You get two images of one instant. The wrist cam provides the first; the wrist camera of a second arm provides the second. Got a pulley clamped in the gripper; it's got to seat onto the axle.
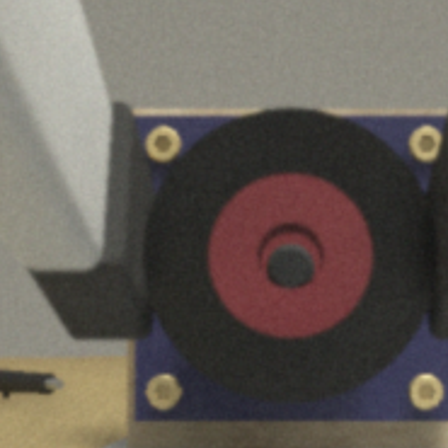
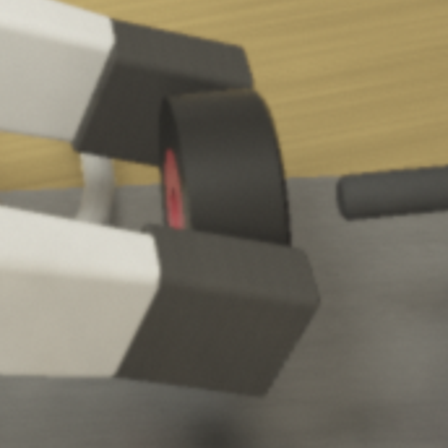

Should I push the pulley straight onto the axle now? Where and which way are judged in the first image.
Yes. It's lined up and straight, so push it straight on.

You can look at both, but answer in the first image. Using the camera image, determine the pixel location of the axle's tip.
[290, 267]

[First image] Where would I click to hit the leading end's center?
[290, 263]

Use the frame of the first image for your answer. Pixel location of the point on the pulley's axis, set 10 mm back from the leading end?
[290, 257]

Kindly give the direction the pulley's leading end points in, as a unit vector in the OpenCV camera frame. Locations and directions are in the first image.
[0.00, -0.01, 1.00]

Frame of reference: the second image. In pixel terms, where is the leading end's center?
[267, 205]

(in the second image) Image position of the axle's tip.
[340, 198]

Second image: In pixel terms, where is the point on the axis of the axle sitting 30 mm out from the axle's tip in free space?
[134, 218]

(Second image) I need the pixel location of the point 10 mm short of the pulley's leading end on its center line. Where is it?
[199, 211]

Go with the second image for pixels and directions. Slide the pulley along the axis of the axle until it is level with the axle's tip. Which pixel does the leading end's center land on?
[340, 198]

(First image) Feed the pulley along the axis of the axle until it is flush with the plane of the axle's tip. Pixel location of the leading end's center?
[290, 267]
